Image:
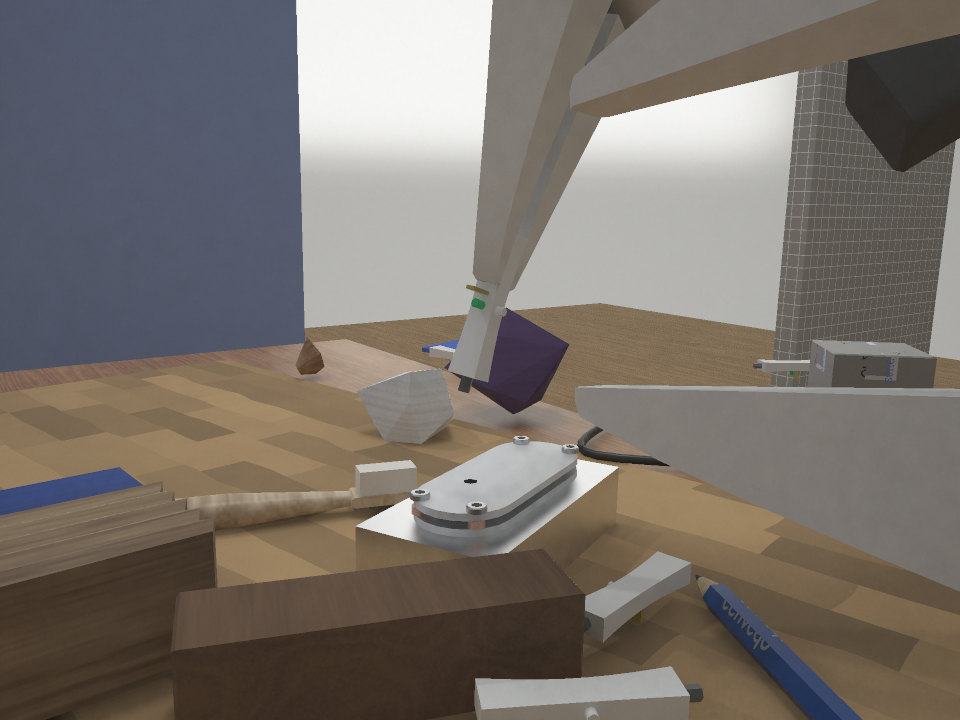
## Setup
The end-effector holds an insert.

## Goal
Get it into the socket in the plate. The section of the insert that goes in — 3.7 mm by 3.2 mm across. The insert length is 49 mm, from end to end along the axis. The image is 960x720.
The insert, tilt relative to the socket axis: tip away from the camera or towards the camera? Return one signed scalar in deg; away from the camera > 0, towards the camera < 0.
-11

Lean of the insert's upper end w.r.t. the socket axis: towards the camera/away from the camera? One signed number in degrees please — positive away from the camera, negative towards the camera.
11

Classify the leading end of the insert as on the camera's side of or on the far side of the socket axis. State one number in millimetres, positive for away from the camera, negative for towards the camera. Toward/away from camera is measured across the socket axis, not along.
-5.7

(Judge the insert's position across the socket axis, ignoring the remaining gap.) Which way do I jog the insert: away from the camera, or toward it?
away

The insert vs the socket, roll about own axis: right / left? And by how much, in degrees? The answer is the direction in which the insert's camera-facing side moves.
Hard to tell from this view: somewhere between 41° left and 3° left. A closer look or another angle would help.

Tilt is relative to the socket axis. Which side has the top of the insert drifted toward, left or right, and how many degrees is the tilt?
Right, 15°

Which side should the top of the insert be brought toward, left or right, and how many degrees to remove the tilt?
Left, 15°

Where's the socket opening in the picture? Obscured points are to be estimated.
(470, 481)

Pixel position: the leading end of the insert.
(463, 391)

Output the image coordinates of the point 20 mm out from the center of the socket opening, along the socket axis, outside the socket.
(471, 418)

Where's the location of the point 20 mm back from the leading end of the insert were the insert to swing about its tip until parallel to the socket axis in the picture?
(464, 324)

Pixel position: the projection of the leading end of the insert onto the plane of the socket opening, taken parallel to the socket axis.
(462, 487)
